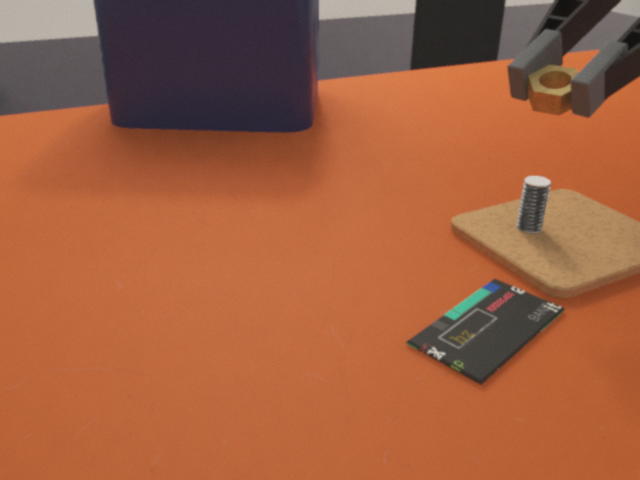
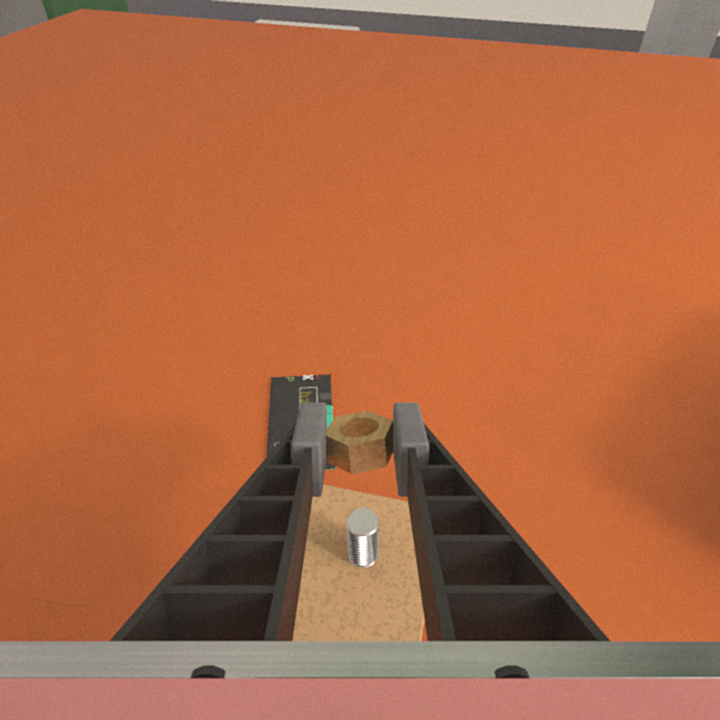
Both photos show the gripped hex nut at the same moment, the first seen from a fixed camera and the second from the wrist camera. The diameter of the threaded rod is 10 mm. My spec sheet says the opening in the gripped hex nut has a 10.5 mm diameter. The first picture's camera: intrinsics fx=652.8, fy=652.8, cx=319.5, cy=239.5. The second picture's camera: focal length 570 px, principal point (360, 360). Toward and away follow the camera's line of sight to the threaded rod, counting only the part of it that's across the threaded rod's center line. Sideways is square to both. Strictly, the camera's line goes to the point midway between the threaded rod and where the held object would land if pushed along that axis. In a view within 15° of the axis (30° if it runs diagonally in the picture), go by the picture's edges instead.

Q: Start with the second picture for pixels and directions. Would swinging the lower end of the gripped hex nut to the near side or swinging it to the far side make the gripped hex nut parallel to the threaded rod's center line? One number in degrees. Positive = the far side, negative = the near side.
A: +21
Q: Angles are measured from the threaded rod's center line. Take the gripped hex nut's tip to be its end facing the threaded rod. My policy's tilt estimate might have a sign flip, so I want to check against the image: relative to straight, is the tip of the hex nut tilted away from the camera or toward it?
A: The tip is tilted toward the camera.
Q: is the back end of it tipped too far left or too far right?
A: left
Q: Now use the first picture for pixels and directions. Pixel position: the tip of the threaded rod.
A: (537, 180)
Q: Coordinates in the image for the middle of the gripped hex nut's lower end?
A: (553, 100)
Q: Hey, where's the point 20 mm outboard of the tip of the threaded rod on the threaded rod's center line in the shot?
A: (547, 129)
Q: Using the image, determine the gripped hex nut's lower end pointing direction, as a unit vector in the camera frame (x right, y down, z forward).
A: [0.19, 0.67, 0.72]
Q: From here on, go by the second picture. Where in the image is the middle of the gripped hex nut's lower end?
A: (361, 455)
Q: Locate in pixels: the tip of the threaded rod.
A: (363, 520)
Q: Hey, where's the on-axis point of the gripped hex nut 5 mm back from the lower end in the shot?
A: (359, 439)
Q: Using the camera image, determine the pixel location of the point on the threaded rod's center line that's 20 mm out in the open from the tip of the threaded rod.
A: (363, 481)
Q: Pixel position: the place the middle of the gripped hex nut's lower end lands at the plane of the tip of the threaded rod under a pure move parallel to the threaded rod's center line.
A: (361, 519)
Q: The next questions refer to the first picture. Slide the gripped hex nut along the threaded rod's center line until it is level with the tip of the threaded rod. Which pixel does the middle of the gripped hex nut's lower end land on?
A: (538, 181)
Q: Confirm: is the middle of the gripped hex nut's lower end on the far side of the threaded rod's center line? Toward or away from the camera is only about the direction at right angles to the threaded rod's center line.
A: No
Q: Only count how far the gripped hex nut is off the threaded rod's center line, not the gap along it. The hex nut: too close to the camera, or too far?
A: Too close
